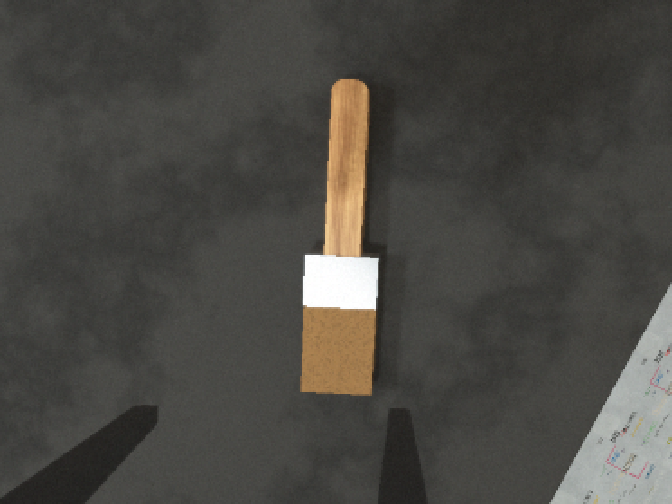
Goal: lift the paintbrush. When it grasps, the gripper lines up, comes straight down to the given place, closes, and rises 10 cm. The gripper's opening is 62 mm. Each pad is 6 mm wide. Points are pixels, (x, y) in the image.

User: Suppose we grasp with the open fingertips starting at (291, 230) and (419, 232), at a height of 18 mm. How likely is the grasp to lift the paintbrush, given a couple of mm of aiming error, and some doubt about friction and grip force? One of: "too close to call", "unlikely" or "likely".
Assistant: unlikely
